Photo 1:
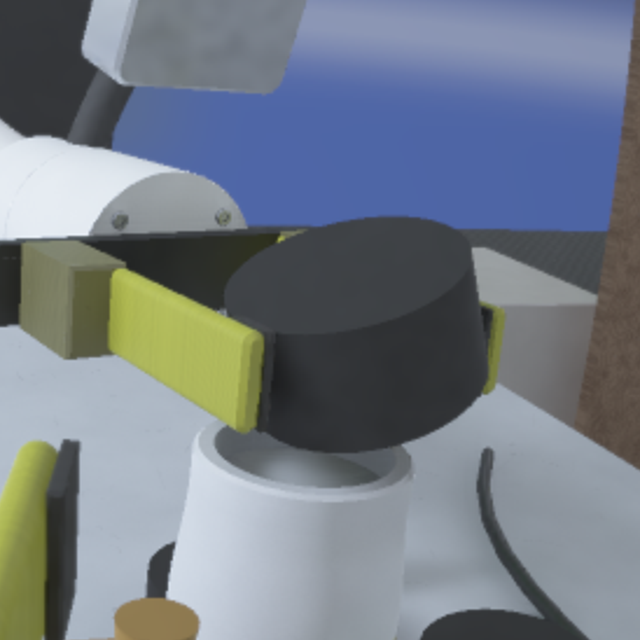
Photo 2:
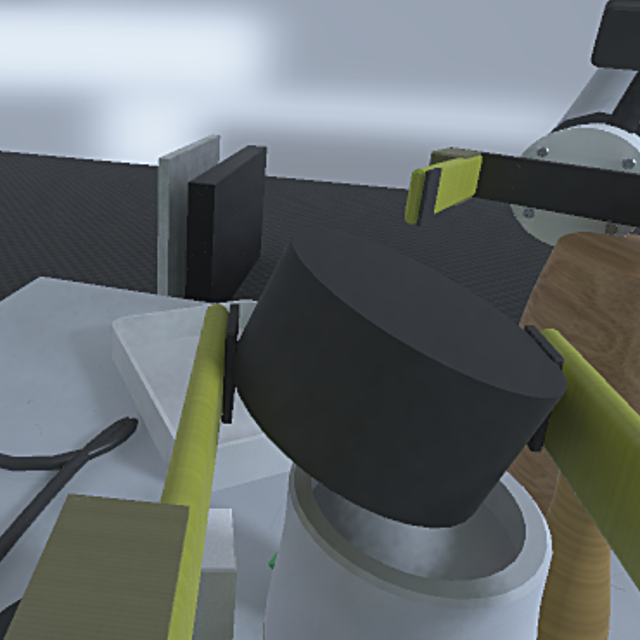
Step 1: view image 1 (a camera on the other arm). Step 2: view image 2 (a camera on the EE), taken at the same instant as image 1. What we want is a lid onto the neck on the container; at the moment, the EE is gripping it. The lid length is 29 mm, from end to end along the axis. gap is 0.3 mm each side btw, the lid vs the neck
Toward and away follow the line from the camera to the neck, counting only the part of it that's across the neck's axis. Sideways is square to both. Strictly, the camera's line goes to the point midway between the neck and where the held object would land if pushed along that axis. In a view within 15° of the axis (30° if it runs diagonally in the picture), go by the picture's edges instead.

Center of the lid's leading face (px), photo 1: (369, 383)
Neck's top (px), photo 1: (305, 449)
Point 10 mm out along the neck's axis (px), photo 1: (310, 408)
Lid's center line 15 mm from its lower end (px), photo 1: (358, 326)
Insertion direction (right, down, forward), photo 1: [-0.06, 0.96, 0.26]
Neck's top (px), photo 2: (412, 493)
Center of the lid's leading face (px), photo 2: (351, 413)
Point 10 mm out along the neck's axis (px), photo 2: (419, 453)
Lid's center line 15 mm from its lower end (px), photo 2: (386, 356)
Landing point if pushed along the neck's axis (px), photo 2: (343, 475)
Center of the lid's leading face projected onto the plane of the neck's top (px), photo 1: (360, 446)
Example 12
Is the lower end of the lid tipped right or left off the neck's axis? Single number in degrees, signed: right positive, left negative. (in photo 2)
-21
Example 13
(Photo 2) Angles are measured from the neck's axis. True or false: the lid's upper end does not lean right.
false
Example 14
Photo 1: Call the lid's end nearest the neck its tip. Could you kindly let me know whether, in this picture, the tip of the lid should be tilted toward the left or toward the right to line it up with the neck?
The tip should be tilted toward the left.
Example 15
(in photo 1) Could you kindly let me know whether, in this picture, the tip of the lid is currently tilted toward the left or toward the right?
The tip is tilted toward the right.
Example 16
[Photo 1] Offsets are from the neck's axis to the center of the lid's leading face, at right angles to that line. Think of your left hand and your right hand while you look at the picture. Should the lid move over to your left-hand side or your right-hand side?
It should move over to the left-hand side.
